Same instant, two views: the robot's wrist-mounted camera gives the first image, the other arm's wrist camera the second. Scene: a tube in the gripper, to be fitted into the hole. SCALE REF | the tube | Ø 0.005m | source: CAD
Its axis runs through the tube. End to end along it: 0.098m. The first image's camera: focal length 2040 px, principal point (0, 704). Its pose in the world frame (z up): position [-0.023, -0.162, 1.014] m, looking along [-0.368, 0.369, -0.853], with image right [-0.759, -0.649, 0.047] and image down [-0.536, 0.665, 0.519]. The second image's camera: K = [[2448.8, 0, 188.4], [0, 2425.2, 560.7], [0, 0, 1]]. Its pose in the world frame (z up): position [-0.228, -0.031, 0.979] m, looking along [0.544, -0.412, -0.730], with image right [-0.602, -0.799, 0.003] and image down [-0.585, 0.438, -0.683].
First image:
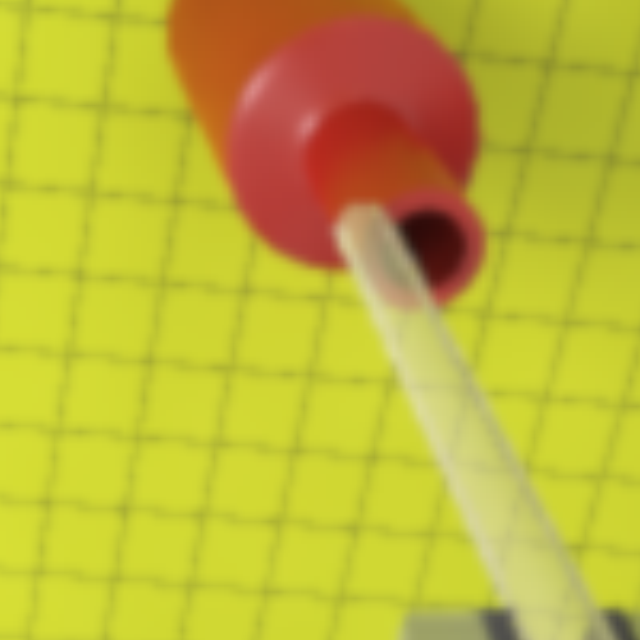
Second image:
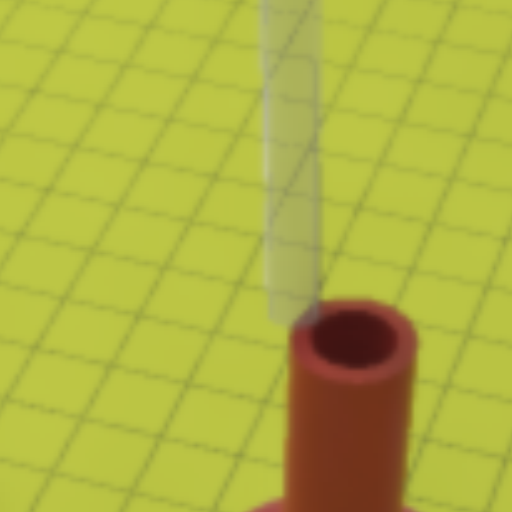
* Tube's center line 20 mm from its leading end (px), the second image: (292, 136)
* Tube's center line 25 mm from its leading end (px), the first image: (408, 321)
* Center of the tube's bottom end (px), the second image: (294, 311)
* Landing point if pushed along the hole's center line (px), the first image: (362, 228)
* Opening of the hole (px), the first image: (423, 251)
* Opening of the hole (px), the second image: (354, 339)
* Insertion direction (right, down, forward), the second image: [0.00, 0.68, 0.73]
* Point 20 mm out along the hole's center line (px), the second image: (366, 167)
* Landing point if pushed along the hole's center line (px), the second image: (294, 313)

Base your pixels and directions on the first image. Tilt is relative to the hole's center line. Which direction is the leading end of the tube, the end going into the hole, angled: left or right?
right

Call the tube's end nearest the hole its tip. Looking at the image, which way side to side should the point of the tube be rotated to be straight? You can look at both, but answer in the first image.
Left
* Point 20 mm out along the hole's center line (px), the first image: (475, 327)

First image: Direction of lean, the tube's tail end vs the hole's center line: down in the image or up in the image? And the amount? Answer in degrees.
Up, 1°

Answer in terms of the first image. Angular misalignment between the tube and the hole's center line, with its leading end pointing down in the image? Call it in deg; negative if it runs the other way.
1
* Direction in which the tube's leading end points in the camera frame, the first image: [0.00, -0.51, 0.86]

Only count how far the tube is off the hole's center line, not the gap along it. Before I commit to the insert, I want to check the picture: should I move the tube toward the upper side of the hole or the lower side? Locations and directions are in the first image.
Move it toward the lower side in the picture.
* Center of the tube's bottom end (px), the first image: (363, 229)
